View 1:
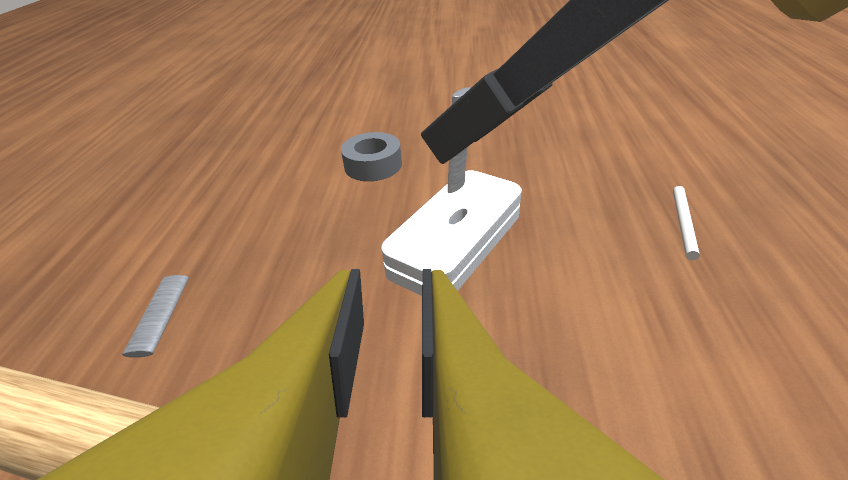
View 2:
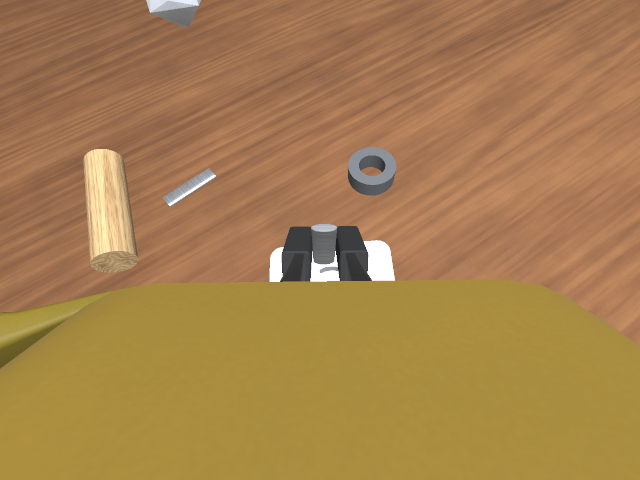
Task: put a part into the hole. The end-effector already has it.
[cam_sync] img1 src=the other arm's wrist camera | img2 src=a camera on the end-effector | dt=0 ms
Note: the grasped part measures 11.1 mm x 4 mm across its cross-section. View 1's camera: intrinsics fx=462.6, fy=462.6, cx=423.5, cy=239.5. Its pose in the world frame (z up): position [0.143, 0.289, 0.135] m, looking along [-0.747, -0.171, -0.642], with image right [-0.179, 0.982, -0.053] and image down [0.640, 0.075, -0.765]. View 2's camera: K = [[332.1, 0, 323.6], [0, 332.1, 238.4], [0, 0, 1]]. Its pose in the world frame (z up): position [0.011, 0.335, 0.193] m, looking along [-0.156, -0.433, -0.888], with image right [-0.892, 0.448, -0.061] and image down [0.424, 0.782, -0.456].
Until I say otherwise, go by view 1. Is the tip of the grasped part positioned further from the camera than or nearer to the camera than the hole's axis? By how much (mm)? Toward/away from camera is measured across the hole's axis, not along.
Nearer, 2.7 mm
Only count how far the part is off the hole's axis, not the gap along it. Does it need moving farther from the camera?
Yes.
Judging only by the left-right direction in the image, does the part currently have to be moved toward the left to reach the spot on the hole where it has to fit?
No
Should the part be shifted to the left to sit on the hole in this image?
No
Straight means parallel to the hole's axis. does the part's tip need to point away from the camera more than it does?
yes
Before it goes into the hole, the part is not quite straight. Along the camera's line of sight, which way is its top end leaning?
Away from the camera
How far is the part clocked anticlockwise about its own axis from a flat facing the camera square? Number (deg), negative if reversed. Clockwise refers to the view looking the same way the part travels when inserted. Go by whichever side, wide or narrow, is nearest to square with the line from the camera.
-31.3
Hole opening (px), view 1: (458, 216)
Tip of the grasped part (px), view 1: (456, 187)
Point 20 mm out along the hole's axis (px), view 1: (457, 176)
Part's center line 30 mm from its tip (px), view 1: (460, 115)
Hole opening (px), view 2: (330, 270)
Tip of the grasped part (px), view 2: (323, 261)
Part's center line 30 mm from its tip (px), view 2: (324, 236)
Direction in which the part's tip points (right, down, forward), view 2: [0.00, 0.43, 0.90]
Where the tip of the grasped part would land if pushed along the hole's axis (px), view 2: (325, 272)
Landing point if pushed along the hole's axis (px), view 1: (456, 220)
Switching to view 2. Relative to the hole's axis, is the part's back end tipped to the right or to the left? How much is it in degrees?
Right, 3.4°
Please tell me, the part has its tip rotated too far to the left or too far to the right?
Too far to the left.
